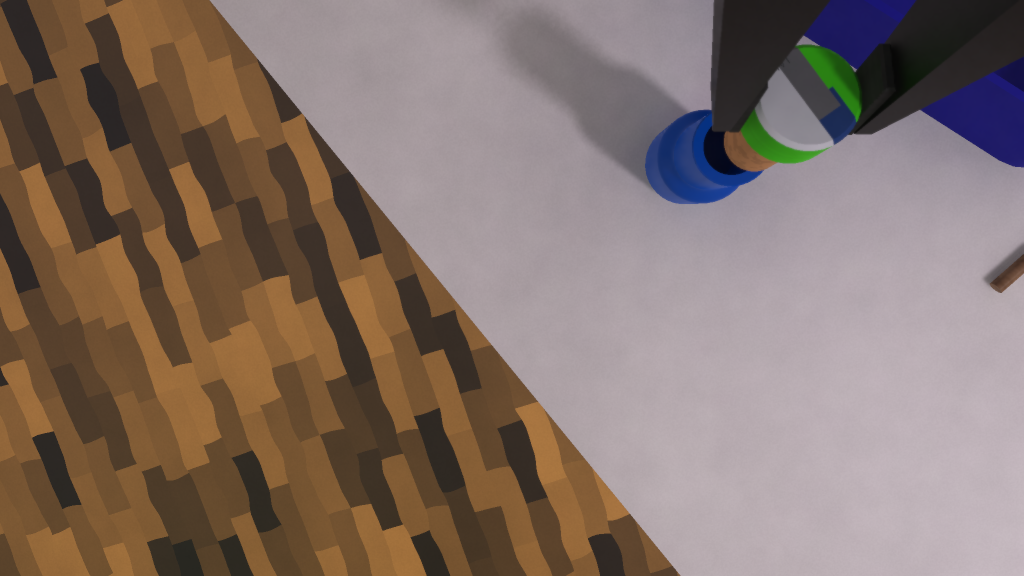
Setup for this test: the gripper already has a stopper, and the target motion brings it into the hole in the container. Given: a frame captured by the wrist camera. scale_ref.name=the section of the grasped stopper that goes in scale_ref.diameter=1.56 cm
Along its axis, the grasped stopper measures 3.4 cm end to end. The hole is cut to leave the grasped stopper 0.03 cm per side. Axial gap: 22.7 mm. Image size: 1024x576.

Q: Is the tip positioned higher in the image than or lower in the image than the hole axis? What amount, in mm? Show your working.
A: Tip at (753, 142), hole at (732, 145)
Gap along the axis ≈ 22.7 mm
Pushed straight in, it lands at (732, 149)
Its miss has a component of 3.9 px toward the bottom of the picture
Scale that way ≈ 3.66 px/mm
Offset = 3.9 / 3.66 = 1.1 mm
Final answer: 1.1 mm lower
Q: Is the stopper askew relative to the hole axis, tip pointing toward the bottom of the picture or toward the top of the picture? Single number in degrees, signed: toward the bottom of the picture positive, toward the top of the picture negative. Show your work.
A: Tip at (753, 142)
30 mm back along its center line: (801, 102)
If it were straight, that would be at (791, 128)
The difference has a component of 26.1 px toward the top of the picture
At about 4.99 px/mm, that's 26.1 / 4.99 = 5.2 mm
Its back end leans asin(5.2 / 30) = 10° that way, so its tip points toward the bottom of the picture
Final answer: 10
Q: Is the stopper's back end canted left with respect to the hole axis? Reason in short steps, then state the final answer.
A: Tip at (753, 142)
30 mm back along its center line: (801, 102)
If it were straight, that would be at (791, 128)
The difference has a component of 9.7 px right
At about 5.0 px/mm, that's 9.7 / 5.0 = 1.9 mm
Its back end leans asin(1.9 / 30) = 4° that way, so its tip points left
Final answer: No
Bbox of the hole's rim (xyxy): [703, 116, 762, 175]
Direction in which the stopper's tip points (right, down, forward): [0.01, 0.06, 1.00]
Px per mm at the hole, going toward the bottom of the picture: 3.7
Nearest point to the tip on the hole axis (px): (753, 137)
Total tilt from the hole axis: 11°
